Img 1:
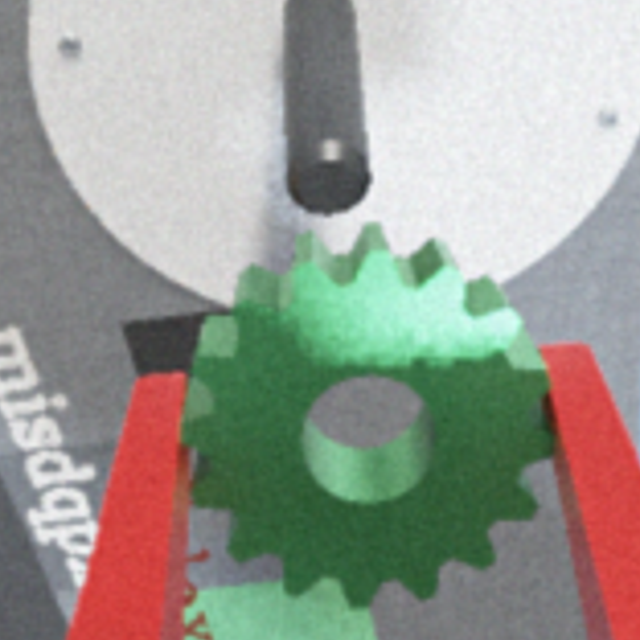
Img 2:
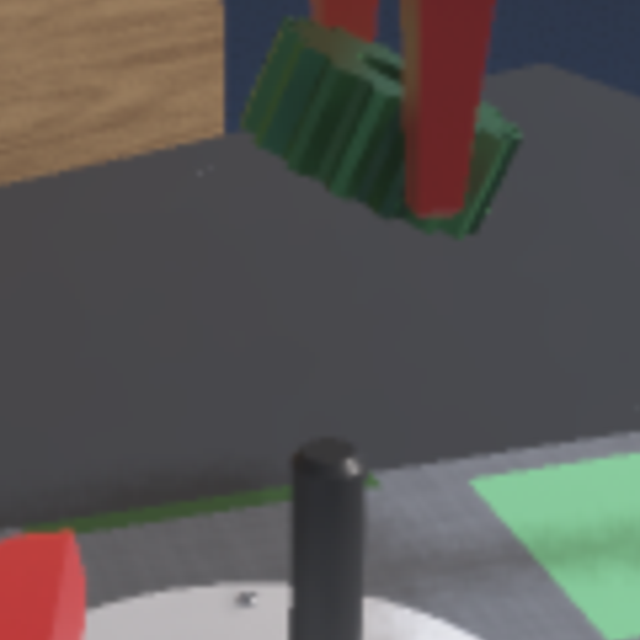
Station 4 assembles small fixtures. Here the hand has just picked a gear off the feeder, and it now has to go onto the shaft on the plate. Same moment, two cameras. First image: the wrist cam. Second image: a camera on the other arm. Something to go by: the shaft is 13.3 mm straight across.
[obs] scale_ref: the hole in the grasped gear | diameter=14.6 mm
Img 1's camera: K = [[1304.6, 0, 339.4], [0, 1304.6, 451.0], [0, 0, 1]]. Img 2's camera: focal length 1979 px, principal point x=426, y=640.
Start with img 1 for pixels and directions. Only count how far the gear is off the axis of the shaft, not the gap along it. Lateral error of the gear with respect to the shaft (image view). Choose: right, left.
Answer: Right
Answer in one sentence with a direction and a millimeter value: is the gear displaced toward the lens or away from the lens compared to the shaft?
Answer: It is displaced 3 mm toward the lens.
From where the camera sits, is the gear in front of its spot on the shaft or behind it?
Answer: in front
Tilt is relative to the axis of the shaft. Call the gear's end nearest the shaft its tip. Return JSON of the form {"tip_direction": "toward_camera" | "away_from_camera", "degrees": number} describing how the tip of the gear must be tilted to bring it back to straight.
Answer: {"tip_direction": "toward_camera", "degrees": 24}
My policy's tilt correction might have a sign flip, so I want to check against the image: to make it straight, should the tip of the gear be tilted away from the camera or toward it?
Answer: The tip should be tilted toward the camera.
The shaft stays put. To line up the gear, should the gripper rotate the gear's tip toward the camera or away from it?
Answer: Rotate the tip 24° toward the camera.
